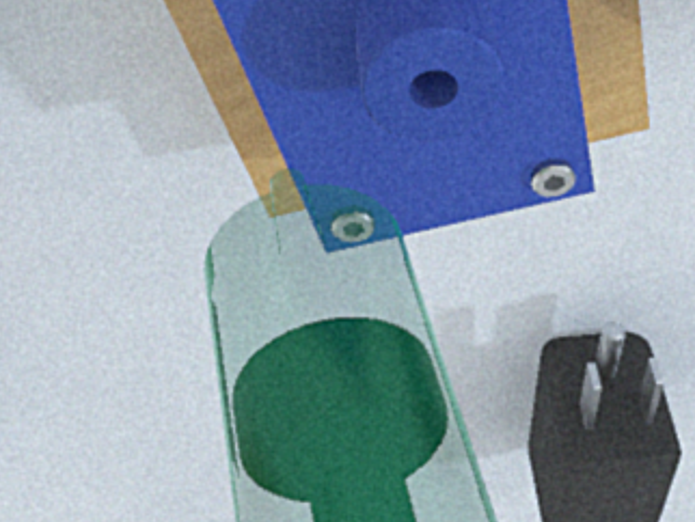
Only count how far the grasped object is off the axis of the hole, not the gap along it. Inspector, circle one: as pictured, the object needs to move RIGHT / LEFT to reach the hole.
Right
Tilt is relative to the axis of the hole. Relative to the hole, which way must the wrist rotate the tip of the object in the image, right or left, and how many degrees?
Right, 7 degrees
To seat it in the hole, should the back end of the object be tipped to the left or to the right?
left
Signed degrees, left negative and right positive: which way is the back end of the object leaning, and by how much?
+7°
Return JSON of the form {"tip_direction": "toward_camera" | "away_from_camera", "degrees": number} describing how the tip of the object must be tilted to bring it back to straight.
{"tip_direction": "toward_camera", "degrees": 6}
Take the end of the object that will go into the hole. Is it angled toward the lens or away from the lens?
Away from the lens
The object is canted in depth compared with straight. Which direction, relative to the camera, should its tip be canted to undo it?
Toward the camera
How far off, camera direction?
11.7 mm too far from the camera.
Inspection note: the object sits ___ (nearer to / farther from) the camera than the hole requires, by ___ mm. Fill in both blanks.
Farther from, 11.7 mm
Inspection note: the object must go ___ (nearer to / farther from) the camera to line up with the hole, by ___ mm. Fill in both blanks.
Nearer to, 11.7 mm
